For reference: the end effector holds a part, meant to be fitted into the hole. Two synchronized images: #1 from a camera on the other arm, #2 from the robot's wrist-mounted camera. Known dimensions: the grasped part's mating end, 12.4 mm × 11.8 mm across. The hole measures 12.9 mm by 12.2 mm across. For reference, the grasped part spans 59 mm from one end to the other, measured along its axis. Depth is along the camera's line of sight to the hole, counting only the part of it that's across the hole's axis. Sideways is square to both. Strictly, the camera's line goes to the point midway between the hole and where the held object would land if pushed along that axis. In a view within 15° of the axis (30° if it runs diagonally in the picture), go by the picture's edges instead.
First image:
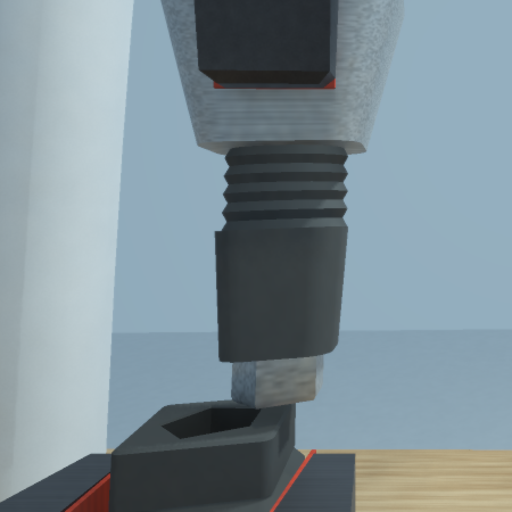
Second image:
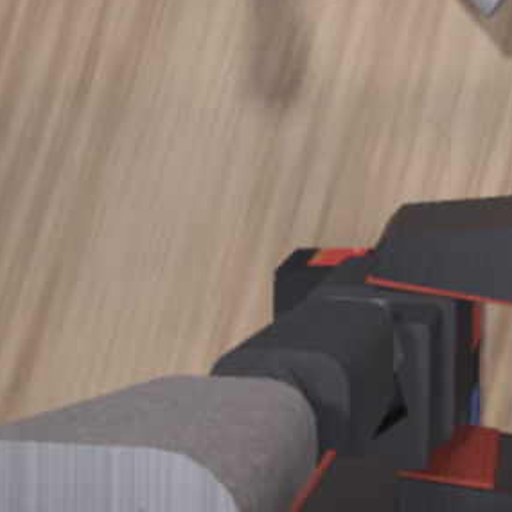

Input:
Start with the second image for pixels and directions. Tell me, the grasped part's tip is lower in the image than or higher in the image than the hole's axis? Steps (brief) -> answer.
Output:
Tip at (358, 338), hole at (358, 398)
Gap along the axis ≈ 2.5 mm
Pushed straight in, it lands at (364, 330)
Its miss has a component of 67.9 px up in the image
Scale that way ≈ 7.68 px/mm
Offset = 67.9 / 7.68 = 8.8 mm
Answer: Higher
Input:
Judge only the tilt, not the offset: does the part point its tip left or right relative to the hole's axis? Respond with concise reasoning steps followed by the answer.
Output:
Tip at (358, 338)
30 mm back along its center line: (247, 464)
If it were straight, that would be at (266, 463)
The difference has a component of 19.8 px left
At about 9.83 px/mm, that's 19.8 / 9.83 = 2.0 mm
Its rear end leans asin(2.0 / 30) = 4° that way, so its tip points right
Answer: Right
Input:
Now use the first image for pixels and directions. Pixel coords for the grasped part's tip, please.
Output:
(280, 397)
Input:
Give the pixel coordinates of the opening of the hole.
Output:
(213, 419)
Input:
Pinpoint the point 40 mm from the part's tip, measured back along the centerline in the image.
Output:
(289, 118)
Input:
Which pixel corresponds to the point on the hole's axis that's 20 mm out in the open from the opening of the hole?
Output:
(218, 272)
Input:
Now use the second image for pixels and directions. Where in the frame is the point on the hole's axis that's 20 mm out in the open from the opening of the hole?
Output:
(303, 483)
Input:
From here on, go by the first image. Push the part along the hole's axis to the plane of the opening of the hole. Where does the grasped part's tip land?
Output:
(279, 415)
